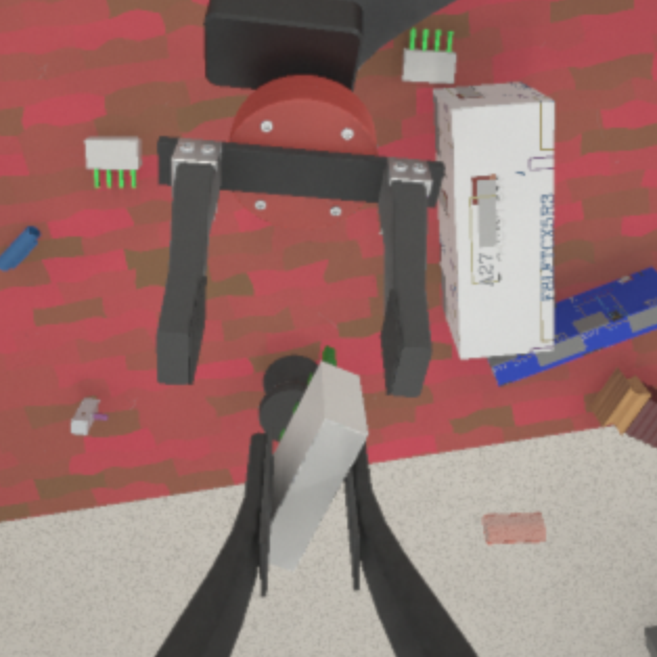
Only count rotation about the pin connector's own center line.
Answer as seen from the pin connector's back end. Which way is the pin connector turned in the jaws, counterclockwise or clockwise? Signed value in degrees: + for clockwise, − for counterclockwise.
26
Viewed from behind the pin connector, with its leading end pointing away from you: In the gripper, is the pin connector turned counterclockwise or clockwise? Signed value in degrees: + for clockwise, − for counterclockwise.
26
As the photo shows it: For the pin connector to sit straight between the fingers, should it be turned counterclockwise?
Yes
